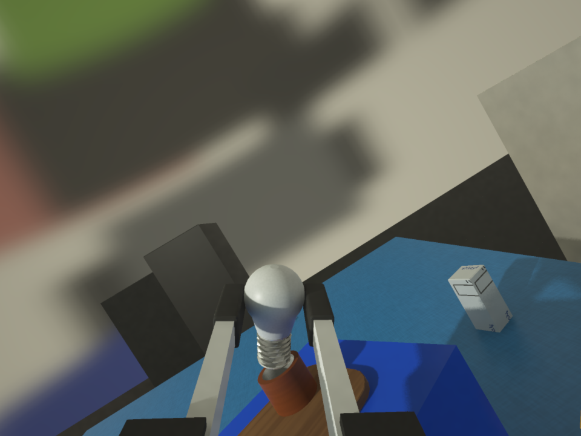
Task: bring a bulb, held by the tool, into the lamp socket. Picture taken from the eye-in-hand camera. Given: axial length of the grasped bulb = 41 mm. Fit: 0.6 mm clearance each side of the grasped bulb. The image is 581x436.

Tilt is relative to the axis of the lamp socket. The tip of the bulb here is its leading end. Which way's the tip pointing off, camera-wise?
Away from the camera.
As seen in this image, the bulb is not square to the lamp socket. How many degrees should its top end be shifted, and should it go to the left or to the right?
26 degrees, to the left
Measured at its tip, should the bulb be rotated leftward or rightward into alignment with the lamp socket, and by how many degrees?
Rightward, 26°
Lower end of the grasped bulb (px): [274, 358]
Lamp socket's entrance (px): [278, 366]
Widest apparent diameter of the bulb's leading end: 33 px
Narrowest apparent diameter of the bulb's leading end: 22 px
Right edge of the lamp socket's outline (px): [293, 355]
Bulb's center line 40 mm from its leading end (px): [274, 268]
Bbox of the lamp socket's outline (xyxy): [262, 353, 293, 380]
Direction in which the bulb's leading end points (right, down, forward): [-0.02, 0.96, 0.27]
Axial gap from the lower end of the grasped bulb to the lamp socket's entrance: 3.7 mm
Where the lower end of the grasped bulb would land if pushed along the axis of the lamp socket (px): [278, 365]
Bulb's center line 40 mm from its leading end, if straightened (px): [222, 275]
